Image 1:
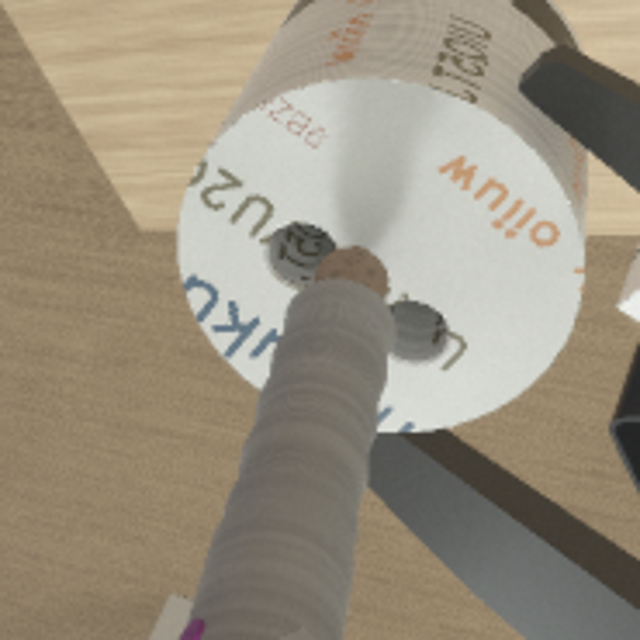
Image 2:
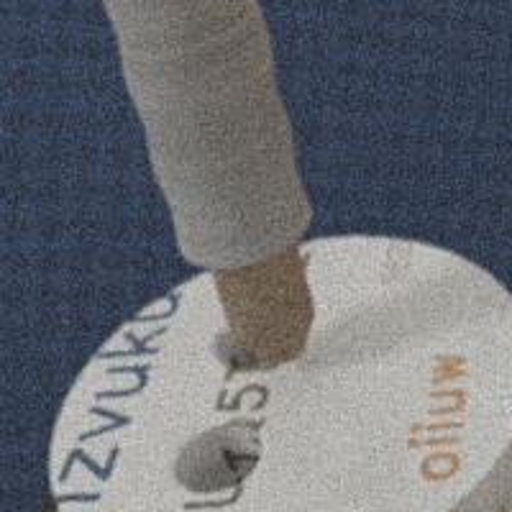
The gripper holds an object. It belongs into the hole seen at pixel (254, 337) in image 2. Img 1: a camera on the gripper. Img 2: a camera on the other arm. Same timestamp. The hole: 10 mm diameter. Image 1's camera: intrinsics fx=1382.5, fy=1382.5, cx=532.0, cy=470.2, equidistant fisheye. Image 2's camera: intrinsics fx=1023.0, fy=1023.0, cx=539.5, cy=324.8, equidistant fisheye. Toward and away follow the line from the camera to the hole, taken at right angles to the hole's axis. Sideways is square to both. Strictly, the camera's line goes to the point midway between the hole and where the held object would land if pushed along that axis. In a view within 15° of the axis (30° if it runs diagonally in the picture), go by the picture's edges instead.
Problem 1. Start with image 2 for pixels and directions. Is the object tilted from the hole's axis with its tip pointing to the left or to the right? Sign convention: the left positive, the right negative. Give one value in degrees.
2
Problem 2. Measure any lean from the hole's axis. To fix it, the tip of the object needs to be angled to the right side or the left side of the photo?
It needs to be angled to the right side.
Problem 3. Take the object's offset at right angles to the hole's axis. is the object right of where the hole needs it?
yes
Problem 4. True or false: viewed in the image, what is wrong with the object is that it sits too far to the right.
True
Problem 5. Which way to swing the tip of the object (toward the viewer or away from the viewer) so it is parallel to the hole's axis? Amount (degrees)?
Toward, 1°
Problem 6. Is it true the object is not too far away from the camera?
Yes
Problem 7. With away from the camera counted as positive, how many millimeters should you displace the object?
7.4 mm
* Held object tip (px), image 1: (356, 263)
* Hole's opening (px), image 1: (302, 256)
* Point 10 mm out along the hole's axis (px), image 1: (288, 295)
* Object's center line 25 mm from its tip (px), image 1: (329, 366)
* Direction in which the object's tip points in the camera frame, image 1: [0.02, -0.61, 0.80]
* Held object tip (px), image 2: (282, 348)
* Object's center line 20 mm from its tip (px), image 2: (235, 196)
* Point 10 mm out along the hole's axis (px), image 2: (229, 269)
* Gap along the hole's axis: 2.6 mm
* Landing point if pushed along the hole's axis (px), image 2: (288, 365)
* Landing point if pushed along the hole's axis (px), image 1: (359, 253)
